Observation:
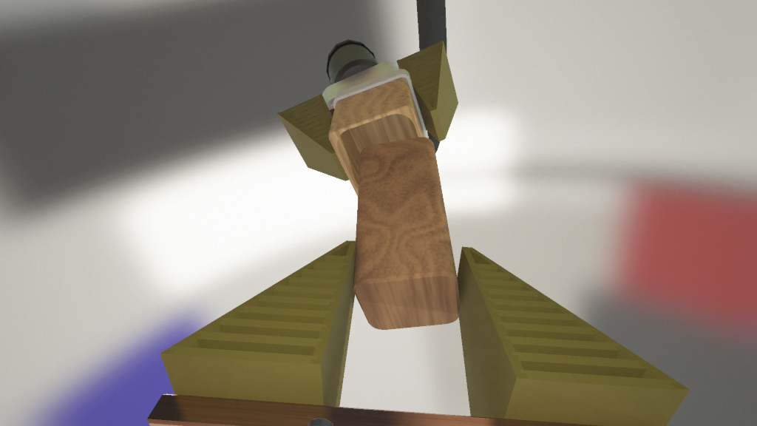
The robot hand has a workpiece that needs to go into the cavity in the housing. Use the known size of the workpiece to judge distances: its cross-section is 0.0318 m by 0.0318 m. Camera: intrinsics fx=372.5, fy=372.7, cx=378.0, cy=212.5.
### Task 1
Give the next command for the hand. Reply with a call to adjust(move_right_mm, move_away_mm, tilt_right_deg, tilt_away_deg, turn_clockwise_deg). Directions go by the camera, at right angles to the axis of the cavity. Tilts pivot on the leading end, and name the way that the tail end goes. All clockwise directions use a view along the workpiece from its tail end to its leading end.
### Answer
adjust(-7.9, 3.0, 1, -8, -9)

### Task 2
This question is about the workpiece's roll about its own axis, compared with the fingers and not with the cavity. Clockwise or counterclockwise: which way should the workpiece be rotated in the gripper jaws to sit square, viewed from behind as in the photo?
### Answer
Clockwise

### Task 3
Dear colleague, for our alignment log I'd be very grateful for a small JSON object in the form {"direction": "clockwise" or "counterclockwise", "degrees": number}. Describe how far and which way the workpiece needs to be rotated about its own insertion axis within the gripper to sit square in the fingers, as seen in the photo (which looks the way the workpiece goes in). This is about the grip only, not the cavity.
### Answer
{"direction": "clockwise", "degrees": 12}

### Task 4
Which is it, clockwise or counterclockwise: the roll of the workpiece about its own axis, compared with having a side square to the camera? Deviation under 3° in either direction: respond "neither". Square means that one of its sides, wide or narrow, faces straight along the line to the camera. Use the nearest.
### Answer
counterclockwise

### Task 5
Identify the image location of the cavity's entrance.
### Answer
[383, 156]

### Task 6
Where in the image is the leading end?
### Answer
[400, 168]

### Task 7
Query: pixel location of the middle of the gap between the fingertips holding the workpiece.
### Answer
[407, 264]

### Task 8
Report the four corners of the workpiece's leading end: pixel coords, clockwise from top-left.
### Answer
[360, 147], [430, 135], [437, 188], [374, 197]

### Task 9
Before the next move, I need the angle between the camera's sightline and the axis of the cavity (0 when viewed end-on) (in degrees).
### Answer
29°

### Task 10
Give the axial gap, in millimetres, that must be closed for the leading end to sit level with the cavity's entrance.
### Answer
17.0 mm

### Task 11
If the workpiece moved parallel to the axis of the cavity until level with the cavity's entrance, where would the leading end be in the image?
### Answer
[398, 150]
